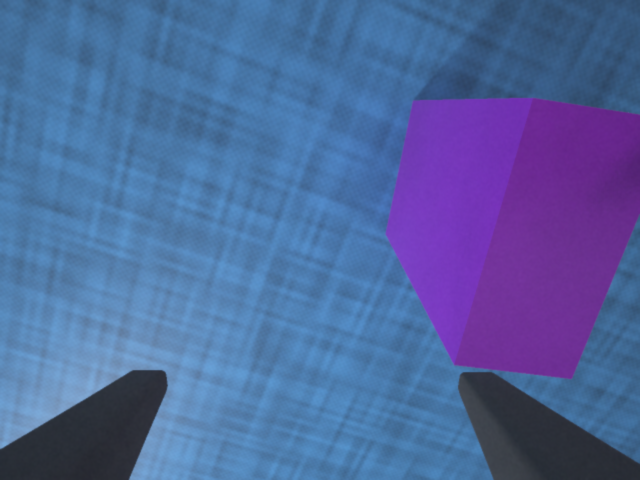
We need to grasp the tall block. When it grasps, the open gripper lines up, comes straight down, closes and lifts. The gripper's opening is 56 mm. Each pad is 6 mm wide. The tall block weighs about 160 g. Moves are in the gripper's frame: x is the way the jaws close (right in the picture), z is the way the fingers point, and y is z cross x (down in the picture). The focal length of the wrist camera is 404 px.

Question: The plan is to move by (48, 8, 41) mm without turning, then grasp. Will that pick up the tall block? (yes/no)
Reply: yes

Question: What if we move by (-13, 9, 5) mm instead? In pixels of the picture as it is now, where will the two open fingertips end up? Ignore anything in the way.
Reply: (119, 397) and (386, 399)

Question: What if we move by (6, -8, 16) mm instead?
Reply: (217, 301) and (467, 303)

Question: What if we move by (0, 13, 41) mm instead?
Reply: (220, 326) and (407, 328)
